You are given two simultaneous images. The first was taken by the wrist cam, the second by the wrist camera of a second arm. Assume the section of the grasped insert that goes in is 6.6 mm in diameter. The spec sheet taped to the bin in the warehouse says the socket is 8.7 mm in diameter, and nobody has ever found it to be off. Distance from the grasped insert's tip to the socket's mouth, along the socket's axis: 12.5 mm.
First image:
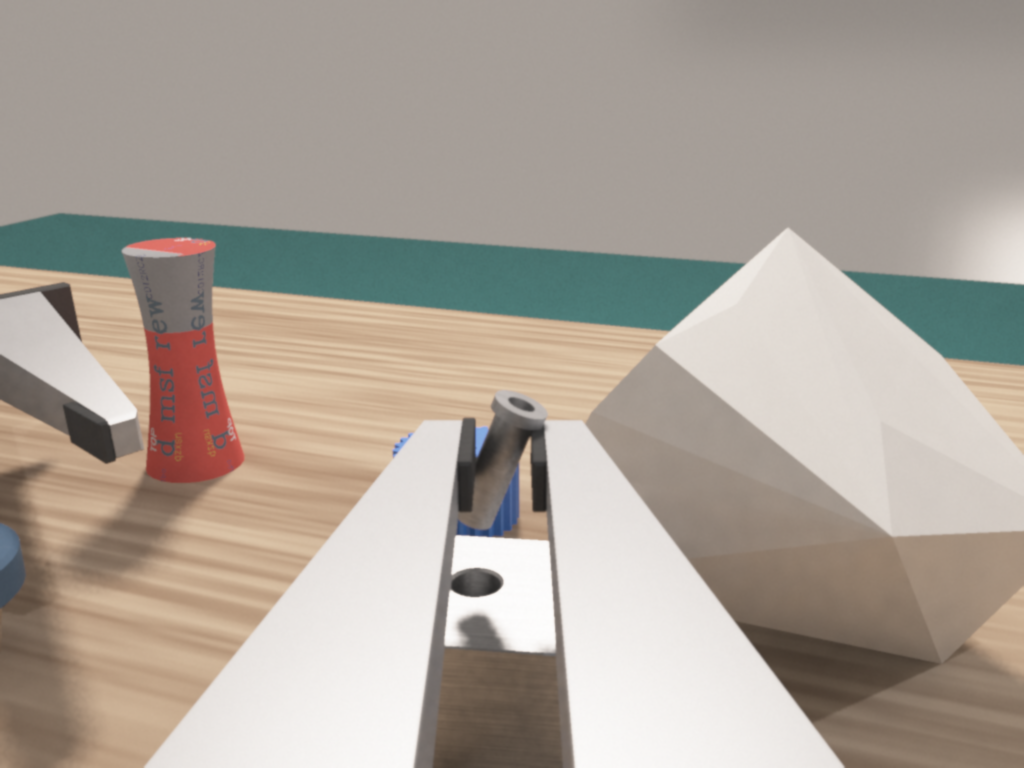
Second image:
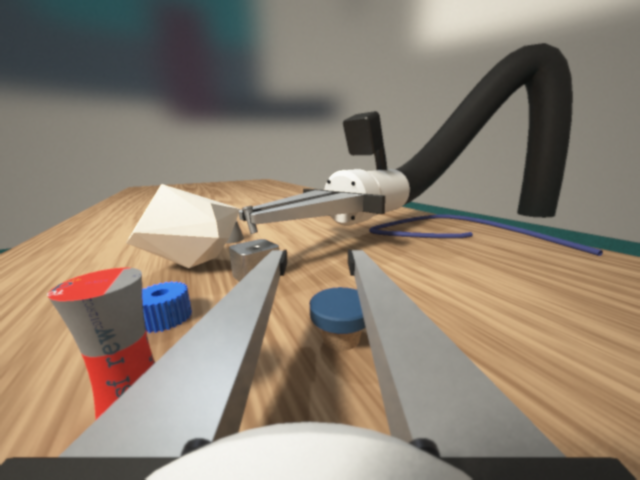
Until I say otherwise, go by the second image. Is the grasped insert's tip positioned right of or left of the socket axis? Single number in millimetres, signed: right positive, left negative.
0.5

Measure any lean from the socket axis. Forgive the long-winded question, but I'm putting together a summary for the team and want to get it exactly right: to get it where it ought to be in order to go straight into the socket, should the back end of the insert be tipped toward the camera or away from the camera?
Toward

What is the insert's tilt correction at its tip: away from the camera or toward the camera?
The tip needs 19.2° away from the camera.
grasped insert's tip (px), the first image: (473, 517)
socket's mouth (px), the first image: (475, 582)
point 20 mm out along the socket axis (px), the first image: (474, 475)
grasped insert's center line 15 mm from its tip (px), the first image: (506, 440)
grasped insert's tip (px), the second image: (254, 233)
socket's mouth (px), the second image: (255, 247)
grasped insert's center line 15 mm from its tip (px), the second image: (249, 215)
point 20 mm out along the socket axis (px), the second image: (252, 224)
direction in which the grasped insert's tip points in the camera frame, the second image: [0.26, 0.96, 0.01]
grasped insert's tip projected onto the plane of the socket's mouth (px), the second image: (255, 247)
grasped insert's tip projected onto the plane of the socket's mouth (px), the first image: (474, 583)

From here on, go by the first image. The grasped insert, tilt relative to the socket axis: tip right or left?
left

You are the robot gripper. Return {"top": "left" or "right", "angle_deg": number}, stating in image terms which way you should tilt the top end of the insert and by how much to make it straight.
{"top": "left", "angle_deg": 21.2}
